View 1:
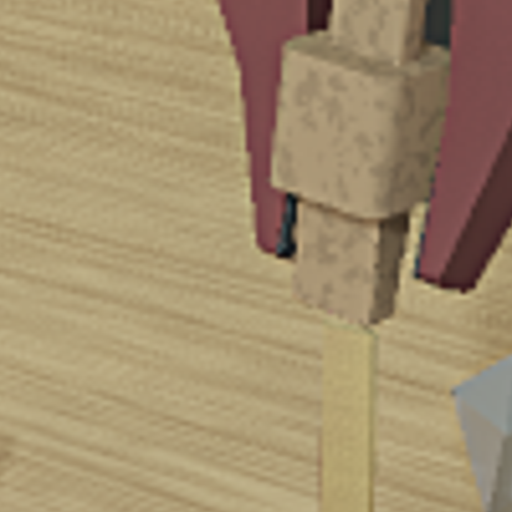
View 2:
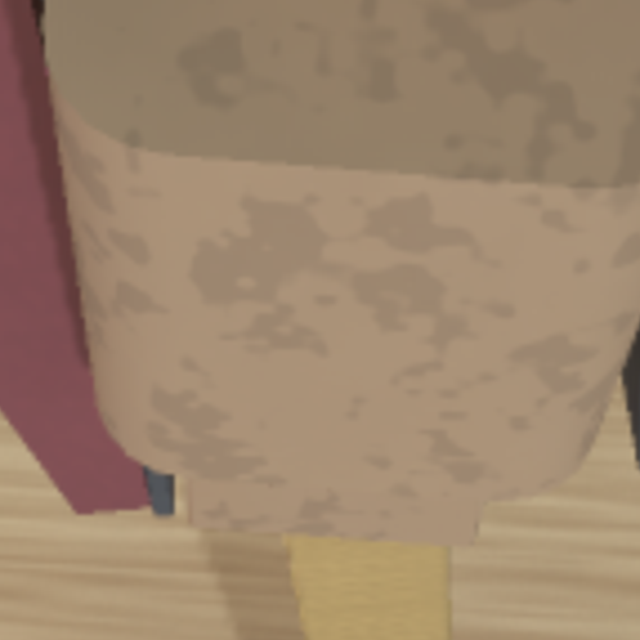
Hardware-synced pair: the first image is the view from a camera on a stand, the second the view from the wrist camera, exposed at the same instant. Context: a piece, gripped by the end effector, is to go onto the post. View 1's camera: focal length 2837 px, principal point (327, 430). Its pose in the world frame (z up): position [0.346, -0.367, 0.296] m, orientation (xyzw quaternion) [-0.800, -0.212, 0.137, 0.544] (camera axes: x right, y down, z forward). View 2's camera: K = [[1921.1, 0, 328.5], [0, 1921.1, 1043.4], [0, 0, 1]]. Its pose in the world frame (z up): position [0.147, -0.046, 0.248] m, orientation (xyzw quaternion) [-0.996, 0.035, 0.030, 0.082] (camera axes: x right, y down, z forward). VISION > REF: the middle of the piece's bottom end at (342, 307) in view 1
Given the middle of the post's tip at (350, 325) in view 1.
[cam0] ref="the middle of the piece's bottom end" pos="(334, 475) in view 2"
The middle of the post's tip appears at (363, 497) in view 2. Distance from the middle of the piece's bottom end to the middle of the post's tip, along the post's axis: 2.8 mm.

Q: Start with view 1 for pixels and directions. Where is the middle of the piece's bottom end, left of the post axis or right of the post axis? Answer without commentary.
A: left
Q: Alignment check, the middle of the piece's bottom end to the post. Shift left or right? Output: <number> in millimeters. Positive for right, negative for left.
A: 1.2
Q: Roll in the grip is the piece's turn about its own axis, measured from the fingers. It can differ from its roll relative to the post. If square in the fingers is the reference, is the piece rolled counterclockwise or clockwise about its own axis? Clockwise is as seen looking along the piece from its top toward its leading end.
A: clockwise
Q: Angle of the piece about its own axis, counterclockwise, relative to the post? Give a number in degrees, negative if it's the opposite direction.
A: -7
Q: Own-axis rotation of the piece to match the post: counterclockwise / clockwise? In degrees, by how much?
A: counterclockwise, 7°
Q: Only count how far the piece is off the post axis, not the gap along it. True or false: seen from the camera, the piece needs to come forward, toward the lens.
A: True
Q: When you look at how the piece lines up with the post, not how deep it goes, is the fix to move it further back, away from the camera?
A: No
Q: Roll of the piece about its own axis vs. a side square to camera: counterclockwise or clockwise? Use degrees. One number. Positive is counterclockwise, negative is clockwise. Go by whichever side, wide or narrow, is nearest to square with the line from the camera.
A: -34
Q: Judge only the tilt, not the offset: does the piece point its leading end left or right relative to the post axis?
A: left
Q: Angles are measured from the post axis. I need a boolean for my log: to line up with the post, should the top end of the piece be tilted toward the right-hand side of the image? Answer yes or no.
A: no
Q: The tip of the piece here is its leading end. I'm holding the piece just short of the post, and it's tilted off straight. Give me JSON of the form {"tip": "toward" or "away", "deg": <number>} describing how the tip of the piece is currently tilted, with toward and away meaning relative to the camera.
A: {"tip": "away", "deg": 3}
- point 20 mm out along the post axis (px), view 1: (351, 204)
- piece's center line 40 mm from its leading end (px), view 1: (371, 65)
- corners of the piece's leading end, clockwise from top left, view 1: (289, 298), (317, 286), (396, 316), (368, 328)
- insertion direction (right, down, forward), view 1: [-0.01, 0.93, 0.37]
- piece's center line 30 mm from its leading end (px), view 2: (371, 118)
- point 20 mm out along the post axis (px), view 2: (342, 302)
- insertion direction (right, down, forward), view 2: [0.07, 0.16, 0.98]
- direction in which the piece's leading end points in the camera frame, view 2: [-0.04, 0.17, 0.98]
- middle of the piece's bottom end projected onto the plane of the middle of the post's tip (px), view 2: (337, 499)
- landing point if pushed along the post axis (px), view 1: (342, 324)
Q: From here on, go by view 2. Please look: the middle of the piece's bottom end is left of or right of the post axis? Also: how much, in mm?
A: left, 1.4 mm
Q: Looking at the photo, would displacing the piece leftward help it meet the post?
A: No
